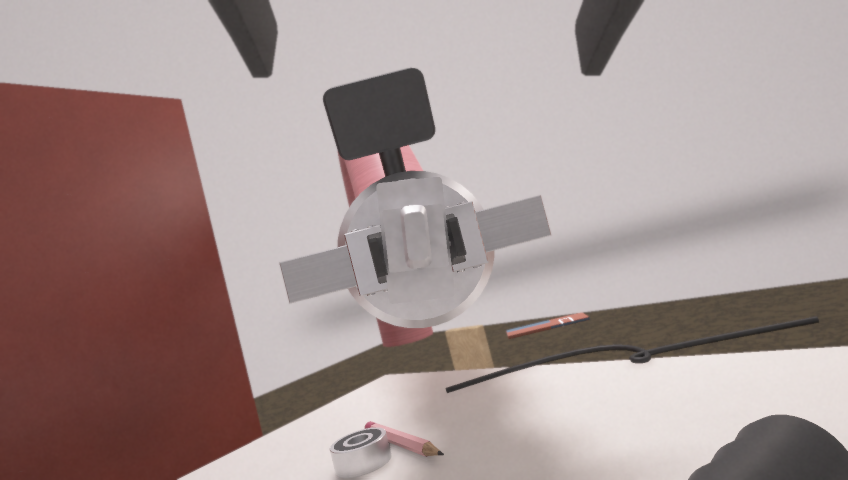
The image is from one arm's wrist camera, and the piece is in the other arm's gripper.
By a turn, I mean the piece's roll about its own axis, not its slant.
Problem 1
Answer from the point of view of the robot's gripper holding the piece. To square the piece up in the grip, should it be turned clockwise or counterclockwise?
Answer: clockwise

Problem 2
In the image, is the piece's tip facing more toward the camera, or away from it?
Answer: toward
